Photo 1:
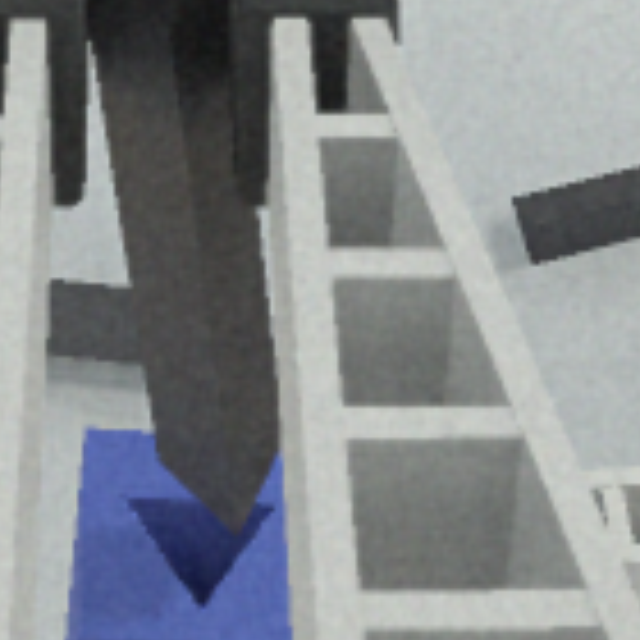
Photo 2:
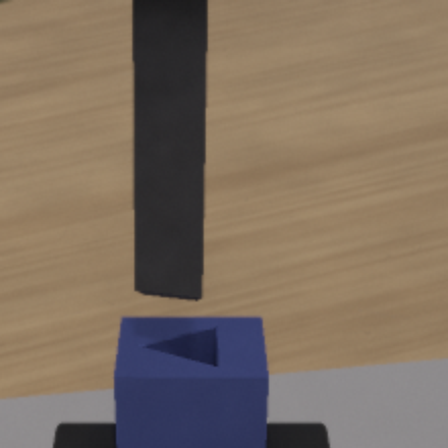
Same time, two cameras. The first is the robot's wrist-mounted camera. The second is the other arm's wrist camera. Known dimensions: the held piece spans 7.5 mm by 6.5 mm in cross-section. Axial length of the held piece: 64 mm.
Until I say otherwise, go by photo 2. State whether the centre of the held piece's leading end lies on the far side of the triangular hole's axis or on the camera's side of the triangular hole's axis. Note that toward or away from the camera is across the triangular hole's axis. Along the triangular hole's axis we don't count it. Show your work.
Photo 2: tip at (176, 294), triangular hole at (191, 345)
Photo 1: tip at (227, 484), triangular hole at (200, 534)
Let g be the gap along the axis, d the offset away from photo 2's camera, and s the offset to the right in photo 2
s ≈ -1.5 mm
In photo 2 it looks 5.2 mm out along the axis: 0.89 g + 0.45 d = 5.2
In photo 1 it looks 1.2 mm across the axis (right is positive): -0.99 d - 0.14 s = 1.2
Solving: g = 6.3 mm, d = -1.0 mm
Answer: camera's side

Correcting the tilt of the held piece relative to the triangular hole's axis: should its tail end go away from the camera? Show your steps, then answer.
If it were straight, the held piece would be seen about 66° from end-on
It's seen about 77° from end-on
Its tail end leans 77 - 66 = 11° away from the camera, so its tip points towards the camera
Answer: no

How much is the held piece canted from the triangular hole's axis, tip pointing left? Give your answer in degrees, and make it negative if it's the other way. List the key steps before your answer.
Tip at (176, 294)
20 mm back along its center line: (178, 85)
If it were straight, that would be at (175, 91)
The difference has a component of 3.2 px right
At about 10.74 px/mm, that's 3.2 / 10.74 = 0.3 mm
Its tail end leans asin(0.3 / 20) = 1° that way, so its tip points left
Answer: +1

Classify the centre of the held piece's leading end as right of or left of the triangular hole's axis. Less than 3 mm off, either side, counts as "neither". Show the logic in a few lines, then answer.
Tip at (176, 294), triangular hole at (191, 345)
Gap along the axis ≈ 6.3 mm
Pushed straight in, it lands at (177, 349)
Its miss has a component of 14.2 px left
Scale that way ≈ 9.47 px/mm
Offset = 14.2 / 9.47 = 1.5 mm
Answer: neither

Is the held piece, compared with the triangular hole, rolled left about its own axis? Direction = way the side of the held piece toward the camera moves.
no
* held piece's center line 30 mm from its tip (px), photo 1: (172, 83)
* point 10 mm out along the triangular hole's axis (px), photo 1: (216, 419)
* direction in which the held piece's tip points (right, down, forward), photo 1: [0.11, 0.81, 0.58]
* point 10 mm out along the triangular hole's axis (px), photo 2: (191, 256)
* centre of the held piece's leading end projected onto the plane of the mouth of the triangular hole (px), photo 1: (217, 555)

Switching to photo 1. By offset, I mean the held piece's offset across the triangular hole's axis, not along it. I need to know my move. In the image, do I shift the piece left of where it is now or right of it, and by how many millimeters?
Left of it, 1.2 mm

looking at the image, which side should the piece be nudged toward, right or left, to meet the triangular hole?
left
